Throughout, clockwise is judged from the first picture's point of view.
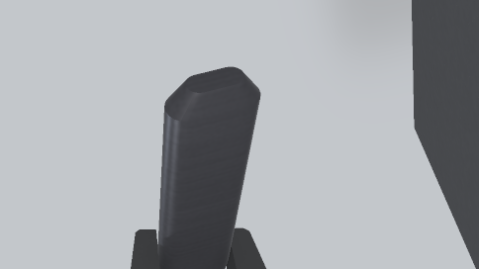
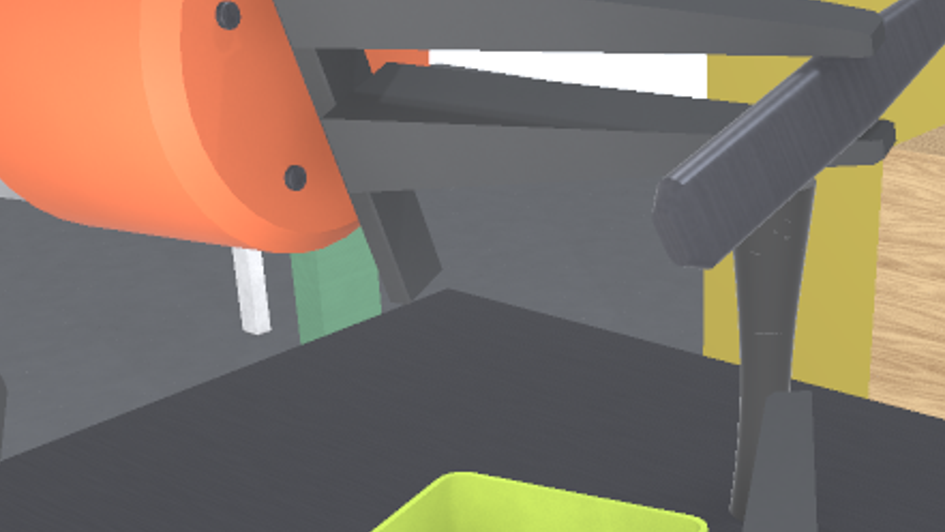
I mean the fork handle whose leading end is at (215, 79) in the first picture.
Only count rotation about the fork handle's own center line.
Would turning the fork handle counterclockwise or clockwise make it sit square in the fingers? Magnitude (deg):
17.0° clockwise
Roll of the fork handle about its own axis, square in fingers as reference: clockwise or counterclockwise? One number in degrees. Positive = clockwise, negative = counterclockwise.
-17.0
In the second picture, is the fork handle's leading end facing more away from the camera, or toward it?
toward
